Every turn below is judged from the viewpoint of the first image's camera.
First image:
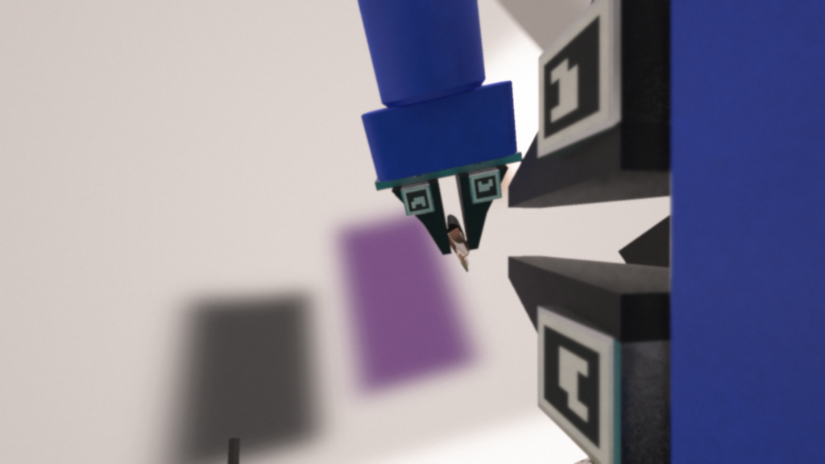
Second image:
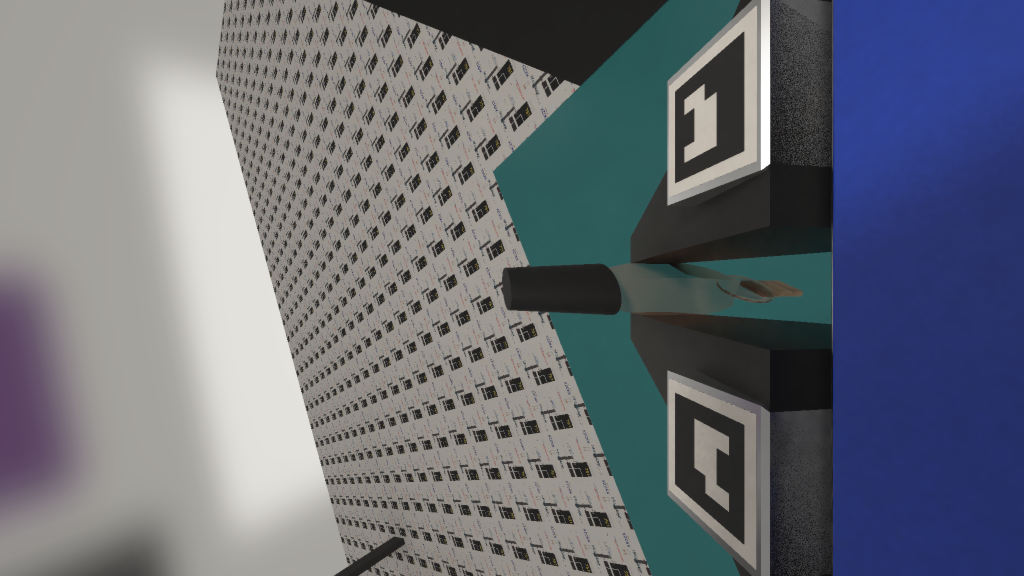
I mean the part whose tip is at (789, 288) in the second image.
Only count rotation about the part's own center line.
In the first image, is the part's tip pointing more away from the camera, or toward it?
toward
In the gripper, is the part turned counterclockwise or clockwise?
counterclockwise
